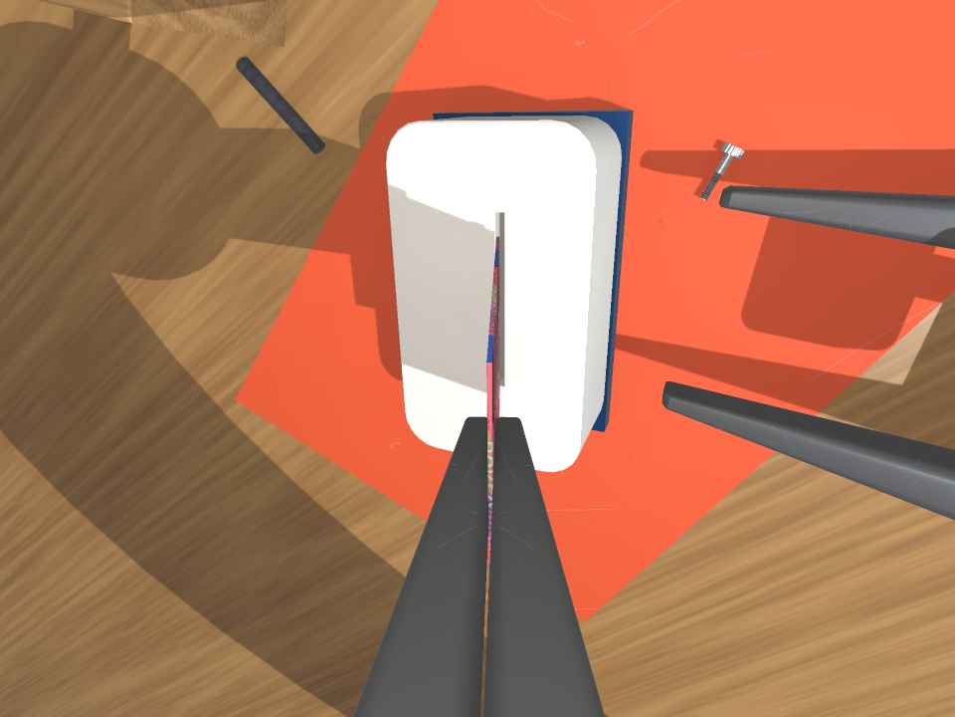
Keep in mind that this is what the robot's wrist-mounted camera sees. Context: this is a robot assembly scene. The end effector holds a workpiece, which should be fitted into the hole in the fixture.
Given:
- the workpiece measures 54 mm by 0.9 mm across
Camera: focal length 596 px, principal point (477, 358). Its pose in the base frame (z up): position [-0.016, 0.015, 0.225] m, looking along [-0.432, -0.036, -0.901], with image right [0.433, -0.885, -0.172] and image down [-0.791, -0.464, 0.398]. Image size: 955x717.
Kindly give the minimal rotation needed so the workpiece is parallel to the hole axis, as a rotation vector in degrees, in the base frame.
[-19, -8, 0]
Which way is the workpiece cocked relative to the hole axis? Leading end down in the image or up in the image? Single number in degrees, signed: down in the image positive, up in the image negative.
-1
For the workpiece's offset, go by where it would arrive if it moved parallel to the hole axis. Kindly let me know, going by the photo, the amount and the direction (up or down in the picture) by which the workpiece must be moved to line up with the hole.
Up, 5.2 mm
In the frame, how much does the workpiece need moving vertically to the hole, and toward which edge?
5.2 mm, toward the top edge
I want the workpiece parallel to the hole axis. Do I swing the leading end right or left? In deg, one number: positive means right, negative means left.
+21
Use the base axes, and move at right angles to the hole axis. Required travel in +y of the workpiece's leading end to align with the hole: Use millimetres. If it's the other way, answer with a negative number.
+2.7
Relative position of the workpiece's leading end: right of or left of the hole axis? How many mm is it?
Right, 0.5 mm
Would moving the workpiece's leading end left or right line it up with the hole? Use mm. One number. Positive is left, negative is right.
+0.5
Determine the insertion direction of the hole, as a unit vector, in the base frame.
[0.11, -0.21, -0.97]
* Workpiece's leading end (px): (498, 323)
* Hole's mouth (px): (499, 304)
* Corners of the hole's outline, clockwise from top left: (495, 212), (504, 212), (504, 386), (496, 385)
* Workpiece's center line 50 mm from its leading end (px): (494, 402)
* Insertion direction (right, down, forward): [0.40, -0.38, 0.84]
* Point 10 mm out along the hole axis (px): (487, 314)
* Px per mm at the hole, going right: 3.1
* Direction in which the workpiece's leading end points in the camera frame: [0.05, -0.42, 0.91]
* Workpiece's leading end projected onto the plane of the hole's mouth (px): (501, 320)
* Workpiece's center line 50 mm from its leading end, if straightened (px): (421, 392)
